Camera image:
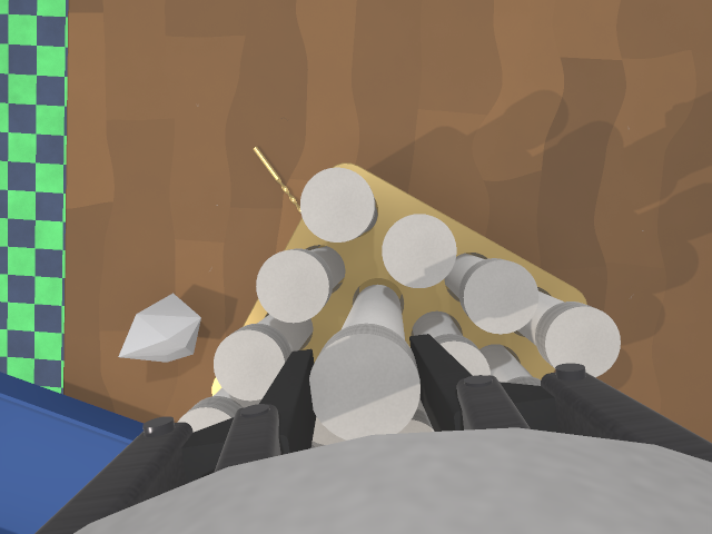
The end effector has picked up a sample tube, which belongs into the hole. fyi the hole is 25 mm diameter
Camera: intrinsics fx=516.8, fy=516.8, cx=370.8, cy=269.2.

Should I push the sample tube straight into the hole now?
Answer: Yes. It's lined up and straight, so slide it straight in.

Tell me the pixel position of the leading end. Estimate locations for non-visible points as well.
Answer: [377, 307]

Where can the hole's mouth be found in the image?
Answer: [378, 303]

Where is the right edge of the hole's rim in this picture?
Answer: [404, 303]

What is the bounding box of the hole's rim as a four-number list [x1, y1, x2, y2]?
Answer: [352, 278, 403, 329]

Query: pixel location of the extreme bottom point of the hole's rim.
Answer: [378, 329]

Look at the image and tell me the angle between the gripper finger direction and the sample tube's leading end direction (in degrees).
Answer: 5 degrees

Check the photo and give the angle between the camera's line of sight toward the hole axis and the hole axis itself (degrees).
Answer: 8 degrees

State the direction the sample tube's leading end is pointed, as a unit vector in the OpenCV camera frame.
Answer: [0.04, -0.08, 1.00]

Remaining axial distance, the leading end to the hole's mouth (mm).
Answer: Hard to tell when looking along the axis: probably 0 to 18 mm. A look from the side would settle it.

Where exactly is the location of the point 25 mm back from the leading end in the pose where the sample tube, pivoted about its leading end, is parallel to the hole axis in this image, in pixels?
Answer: [376, 316]

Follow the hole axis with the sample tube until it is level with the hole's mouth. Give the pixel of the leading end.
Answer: [378, 304]
